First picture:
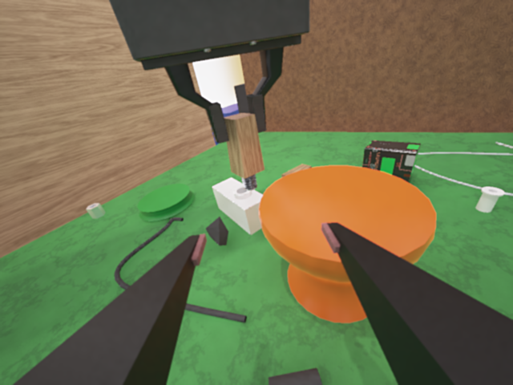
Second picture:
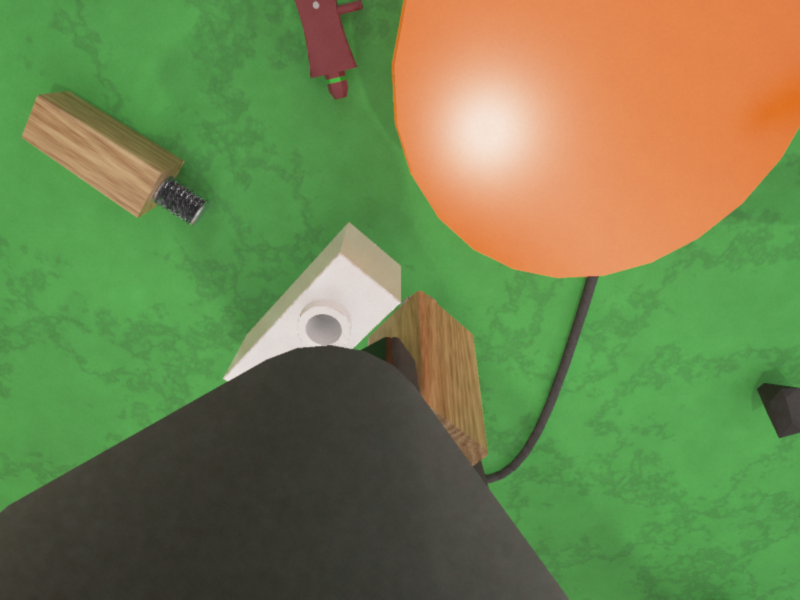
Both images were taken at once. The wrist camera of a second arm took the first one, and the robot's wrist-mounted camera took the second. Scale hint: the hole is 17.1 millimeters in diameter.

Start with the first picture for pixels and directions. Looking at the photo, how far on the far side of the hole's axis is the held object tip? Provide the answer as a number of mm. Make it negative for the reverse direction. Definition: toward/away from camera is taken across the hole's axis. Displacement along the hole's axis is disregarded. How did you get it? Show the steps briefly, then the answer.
The first picture: tip at (250,187), hole at (242,190)
The second picture: tip at (419,310), hole at (323,329)
Let g be the gap along the axis, d the offset away from the first picture's camera, and s the offset to the right in the first picture
s ≈ 10.8 mm
In the first picture it looks 0.9 mm out along the axis: 0.87 g + 0.49 d - 0.01 s = 0.9
In the second picture it looks 33.6 mm across the axis (right is positive): -0.81 d - 0.59 s = 33.6
Solving: g = 29.0 mm, d = -49.3 mm
So: -49.3
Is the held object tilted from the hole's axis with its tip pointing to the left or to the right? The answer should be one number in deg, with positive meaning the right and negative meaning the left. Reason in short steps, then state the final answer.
Tip at (250,187)
50 mm back along its center line: (243,143)
If it were straight, that would be at (241,144)
The difference has a component of 1.8 px to the right
At about 1.01 px/mm, that's 1.8 / 1.01 = 1.8 mm
Its back end leans asin(1.8 / 50) = 2° that way, so its tip points to the left
So: -2
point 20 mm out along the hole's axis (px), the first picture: (239,177)
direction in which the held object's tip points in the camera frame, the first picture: [0.13, 0.85, 0.51]
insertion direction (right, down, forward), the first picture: [0.16, 0.84, 0.51]
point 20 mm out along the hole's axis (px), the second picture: (317,354)
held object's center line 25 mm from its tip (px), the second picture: (420,344)
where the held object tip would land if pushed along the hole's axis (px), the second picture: (417,278)
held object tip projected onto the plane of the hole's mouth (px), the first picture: (254,208)
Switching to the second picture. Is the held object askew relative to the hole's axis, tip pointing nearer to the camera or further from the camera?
further
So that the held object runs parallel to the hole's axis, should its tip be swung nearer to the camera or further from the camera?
nearer
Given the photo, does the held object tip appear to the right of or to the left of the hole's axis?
right
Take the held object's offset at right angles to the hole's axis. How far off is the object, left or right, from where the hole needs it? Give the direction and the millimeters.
39.3 mm right
